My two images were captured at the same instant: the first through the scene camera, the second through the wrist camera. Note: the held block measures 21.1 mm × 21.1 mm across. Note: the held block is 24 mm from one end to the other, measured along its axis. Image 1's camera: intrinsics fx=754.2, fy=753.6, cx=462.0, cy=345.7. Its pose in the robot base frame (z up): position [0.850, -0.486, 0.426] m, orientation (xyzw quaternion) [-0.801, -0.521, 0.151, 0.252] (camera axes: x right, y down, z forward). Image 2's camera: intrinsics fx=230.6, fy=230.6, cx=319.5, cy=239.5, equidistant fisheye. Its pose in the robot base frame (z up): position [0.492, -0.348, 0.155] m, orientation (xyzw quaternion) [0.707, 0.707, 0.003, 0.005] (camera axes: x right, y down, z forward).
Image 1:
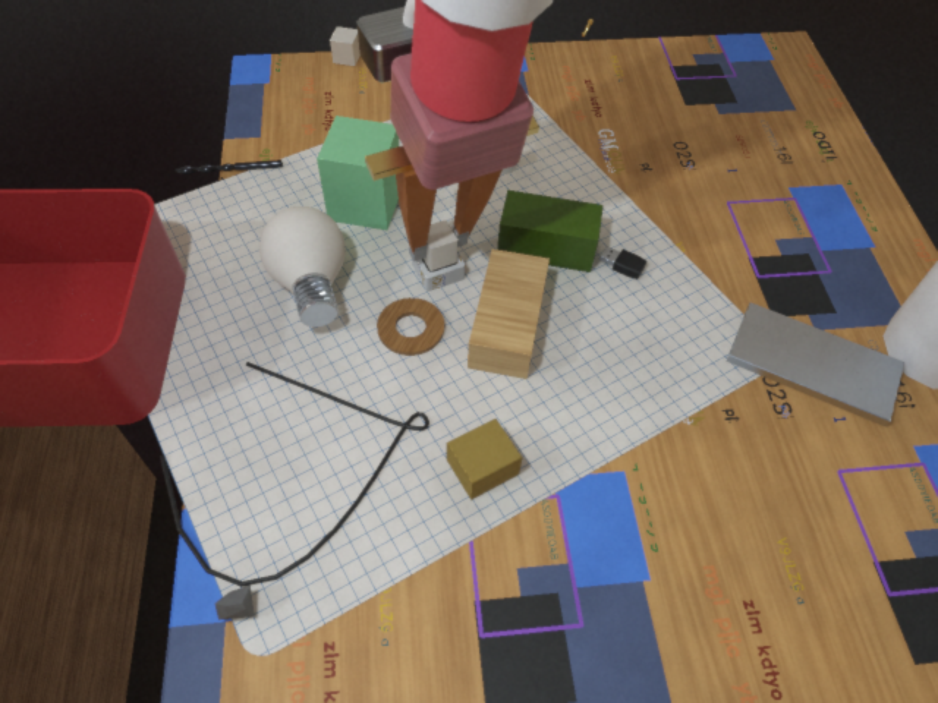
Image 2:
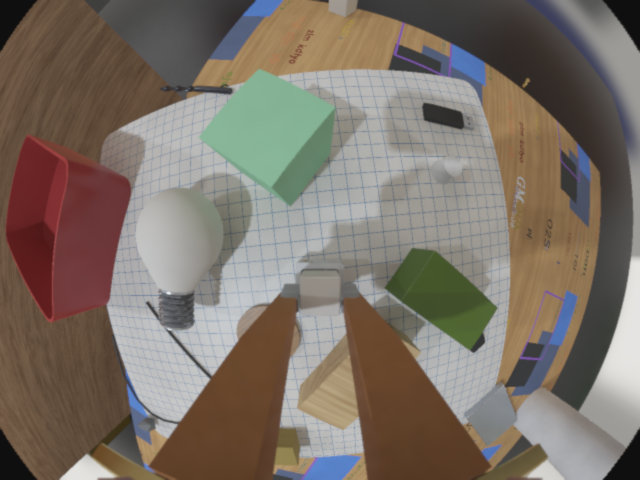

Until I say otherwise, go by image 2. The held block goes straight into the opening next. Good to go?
Yes. It's lined up and straight, so push it straight in.
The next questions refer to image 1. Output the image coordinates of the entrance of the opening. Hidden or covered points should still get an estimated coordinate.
[437, 256]
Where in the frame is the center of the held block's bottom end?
[438, 256]
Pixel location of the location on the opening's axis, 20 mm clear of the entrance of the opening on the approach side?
[437, 237]
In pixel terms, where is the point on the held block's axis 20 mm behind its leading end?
[438, 237]
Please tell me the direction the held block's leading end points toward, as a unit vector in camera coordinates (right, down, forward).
[-0.02, 0.56, 0.83]
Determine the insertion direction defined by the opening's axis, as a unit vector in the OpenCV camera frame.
[-0.02, 0.56, 0.83]
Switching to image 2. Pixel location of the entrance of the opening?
[319, 287]
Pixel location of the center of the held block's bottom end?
[320, 287]
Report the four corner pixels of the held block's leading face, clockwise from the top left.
[303, 271], [336, 271], [336, 302], [303, 302]
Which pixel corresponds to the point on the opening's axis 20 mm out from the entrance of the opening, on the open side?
[319, 294]
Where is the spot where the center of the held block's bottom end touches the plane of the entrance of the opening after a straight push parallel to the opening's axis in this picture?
[320, 287]
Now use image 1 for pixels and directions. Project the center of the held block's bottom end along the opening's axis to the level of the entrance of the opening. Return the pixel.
[438, 256]
